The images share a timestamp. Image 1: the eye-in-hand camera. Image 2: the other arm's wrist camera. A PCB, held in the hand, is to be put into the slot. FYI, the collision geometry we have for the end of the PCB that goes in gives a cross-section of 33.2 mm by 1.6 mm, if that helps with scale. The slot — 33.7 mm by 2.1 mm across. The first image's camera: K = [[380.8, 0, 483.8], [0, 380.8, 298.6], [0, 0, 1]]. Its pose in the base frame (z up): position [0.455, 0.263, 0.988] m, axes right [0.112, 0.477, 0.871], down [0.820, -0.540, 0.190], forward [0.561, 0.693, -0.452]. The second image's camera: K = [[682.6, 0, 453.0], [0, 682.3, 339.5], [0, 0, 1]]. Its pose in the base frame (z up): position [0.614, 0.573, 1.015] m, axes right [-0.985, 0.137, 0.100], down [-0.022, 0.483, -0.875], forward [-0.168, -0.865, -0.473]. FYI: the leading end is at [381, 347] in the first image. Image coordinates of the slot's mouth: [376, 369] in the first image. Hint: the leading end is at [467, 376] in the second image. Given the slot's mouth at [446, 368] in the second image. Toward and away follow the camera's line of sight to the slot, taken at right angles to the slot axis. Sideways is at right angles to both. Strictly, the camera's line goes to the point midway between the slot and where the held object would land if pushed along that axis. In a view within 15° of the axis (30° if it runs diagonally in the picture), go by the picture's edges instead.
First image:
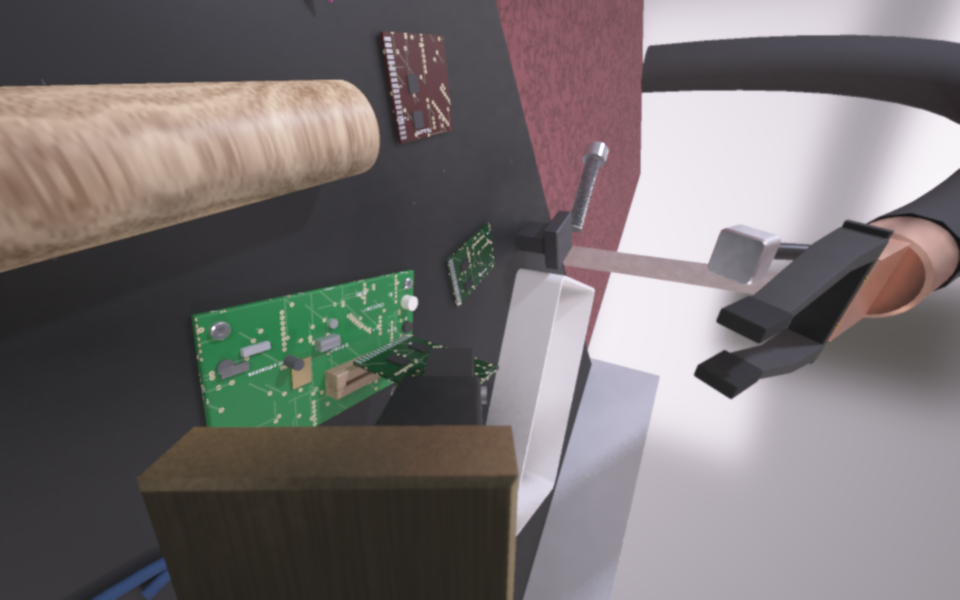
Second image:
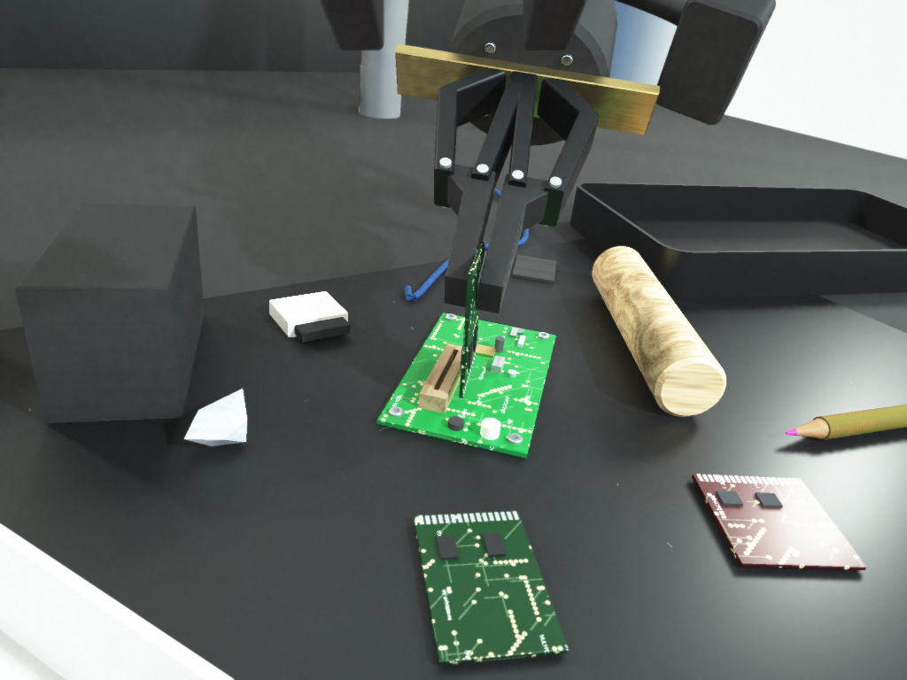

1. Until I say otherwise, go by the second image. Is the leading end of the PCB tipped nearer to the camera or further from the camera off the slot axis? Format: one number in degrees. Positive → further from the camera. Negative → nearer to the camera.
-0.7
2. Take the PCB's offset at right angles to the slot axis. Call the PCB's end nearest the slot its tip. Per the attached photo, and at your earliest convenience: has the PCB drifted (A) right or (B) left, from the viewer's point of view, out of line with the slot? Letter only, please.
A
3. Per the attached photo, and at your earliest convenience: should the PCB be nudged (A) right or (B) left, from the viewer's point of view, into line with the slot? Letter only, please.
B
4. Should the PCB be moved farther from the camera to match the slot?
Yes
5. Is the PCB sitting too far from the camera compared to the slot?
No
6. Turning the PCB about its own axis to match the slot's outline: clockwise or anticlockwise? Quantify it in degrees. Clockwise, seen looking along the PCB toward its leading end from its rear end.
Clockwise, 4.0°
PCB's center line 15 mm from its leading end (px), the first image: [407, 357]
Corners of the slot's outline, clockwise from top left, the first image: [346, 381], [401, 354], [401, 358], [346, 386]
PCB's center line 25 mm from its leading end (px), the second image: [472, 320]
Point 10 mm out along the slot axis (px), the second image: [449, 347]
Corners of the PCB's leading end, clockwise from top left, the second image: [471, 356], [475, 357], [463, 398], [458, 398]
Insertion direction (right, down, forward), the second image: [-0.10, 0.88, 0.47]
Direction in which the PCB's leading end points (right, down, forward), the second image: [-0.06, 0.89, 0.46]
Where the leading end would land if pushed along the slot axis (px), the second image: [467, 377]
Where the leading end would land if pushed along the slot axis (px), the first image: [381, 347]
